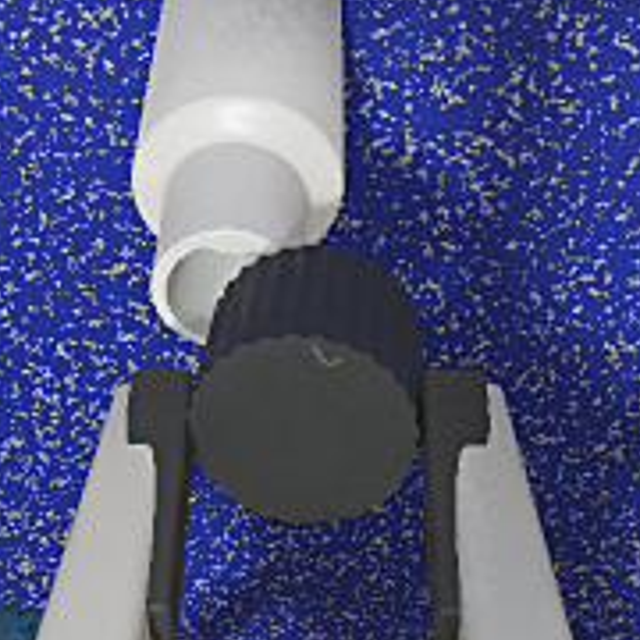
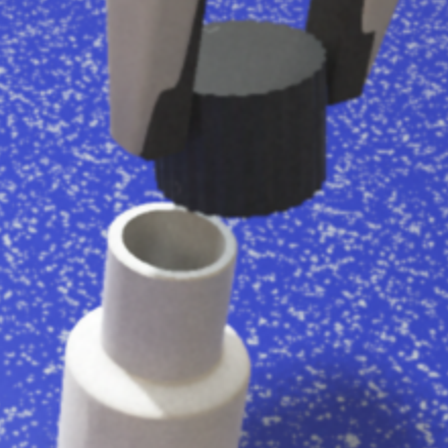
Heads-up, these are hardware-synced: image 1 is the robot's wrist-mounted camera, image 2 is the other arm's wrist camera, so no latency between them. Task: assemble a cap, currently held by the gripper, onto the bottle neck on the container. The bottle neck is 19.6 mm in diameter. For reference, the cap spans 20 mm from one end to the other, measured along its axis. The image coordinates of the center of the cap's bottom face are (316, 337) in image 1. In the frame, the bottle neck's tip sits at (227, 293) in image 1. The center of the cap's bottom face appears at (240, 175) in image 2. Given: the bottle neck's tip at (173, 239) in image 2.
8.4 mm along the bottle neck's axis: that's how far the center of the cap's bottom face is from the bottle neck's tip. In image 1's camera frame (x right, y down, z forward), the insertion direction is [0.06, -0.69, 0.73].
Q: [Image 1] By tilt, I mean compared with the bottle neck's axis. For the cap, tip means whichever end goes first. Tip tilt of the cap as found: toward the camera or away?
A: As found, the tip is tilted 8° away from the camera.
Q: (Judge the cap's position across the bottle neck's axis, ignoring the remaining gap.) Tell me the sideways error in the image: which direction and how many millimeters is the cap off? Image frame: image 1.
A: Right, 11.3 mm
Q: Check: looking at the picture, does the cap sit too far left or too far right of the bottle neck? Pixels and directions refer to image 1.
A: Too far right
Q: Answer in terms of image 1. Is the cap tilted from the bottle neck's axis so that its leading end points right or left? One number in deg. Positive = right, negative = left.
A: 5
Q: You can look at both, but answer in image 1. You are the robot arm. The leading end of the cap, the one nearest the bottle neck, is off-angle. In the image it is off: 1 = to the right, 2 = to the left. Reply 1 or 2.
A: 1
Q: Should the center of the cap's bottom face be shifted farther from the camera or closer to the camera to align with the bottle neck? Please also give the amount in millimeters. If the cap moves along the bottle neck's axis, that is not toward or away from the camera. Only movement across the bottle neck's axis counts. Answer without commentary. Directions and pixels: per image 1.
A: farther, 0.7 mm
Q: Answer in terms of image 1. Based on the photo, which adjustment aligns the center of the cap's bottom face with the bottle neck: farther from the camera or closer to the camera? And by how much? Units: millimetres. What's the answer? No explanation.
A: farther, 0.7 mm
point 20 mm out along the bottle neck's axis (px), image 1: (218, 403)
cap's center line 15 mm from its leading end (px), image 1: (305, 408)
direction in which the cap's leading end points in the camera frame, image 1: [0.14, -0.56, 0.81]
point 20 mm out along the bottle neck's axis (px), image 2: (187, 128)
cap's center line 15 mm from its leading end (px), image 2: (237, 86)
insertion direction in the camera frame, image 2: [-0.05, 0.83, 0.56]
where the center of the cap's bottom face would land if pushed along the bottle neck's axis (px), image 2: (233, 219)
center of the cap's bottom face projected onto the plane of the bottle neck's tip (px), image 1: (317, 293)
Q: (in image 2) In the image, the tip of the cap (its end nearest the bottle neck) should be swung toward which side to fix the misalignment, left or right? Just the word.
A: left
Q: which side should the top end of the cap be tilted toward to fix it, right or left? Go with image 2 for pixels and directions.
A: right
